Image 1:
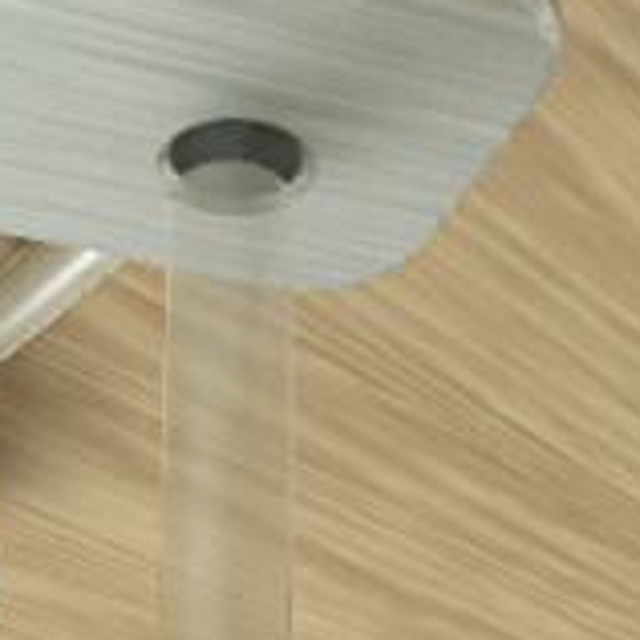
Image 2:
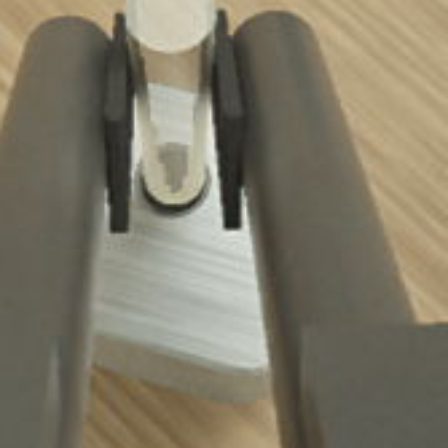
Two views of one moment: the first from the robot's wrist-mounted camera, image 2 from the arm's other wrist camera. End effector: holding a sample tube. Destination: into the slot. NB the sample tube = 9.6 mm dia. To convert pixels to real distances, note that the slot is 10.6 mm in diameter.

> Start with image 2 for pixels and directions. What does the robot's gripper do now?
It's lined up and straight, so guide it straight in.
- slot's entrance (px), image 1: (236, 169)
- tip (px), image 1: (231, 194)
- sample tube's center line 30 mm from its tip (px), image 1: (226, 566)
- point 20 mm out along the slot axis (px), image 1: (234, 411)
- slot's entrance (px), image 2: (172, 179)
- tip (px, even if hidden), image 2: (174, 176)
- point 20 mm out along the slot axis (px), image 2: (170, 143)
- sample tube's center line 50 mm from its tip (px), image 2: (171, 63)
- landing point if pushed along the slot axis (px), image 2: (174, 180)
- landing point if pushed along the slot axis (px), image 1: (231, 169)
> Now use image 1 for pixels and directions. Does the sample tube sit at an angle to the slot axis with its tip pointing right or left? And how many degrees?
0 deg
